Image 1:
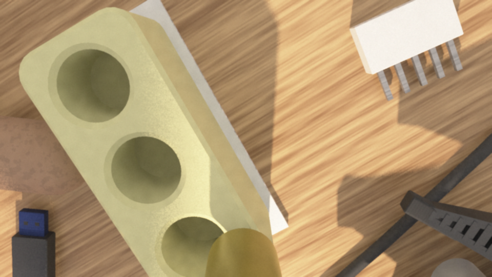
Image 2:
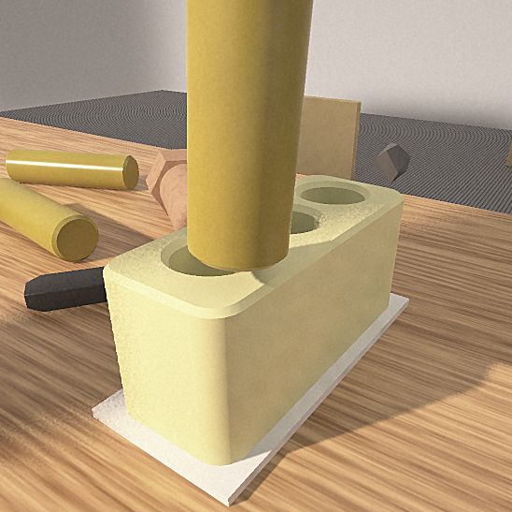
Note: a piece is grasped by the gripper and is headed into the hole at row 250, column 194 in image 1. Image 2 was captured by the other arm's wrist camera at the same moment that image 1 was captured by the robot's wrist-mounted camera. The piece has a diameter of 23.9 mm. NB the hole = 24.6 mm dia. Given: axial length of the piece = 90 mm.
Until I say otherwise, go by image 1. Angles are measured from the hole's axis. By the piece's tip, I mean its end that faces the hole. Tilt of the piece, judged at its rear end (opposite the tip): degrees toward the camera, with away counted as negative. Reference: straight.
4°

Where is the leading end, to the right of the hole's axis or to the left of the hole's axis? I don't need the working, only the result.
Right

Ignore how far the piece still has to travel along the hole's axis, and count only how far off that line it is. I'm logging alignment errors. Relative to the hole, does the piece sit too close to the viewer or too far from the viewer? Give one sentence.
It sits too close to the viewer.
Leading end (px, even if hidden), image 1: [242, 259]
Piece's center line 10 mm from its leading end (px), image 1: [243, 273]
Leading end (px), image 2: [238, 252]
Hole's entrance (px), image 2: [213, 252]
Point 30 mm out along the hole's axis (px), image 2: [207, 141]
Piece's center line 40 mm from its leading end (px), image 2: [246, 71]
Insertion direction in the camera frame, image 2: [-0.02, 0.88, 0.48]
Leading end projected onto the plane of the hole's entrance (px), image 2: [238, 279]
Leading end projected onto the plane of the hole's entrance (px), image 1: [242, 249]

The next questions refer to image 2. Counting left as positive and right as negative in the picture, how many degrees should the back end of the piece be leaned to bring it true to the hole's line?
4°

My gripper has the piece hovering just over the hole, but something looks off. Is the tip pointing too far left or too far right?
Too far left.
